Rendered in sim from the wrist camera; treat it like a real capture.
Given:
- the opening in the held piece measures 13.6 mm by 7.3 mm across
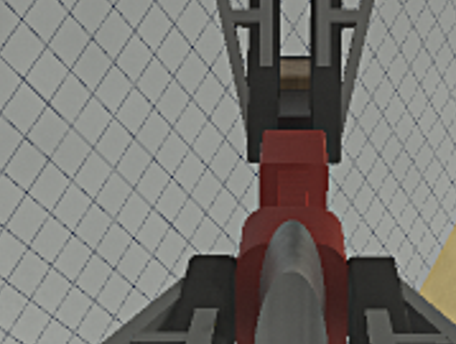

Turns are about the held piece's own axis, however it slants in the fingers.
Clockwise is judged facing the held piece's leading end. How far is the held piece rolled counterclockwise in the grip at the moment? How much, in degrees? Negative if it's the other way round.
0
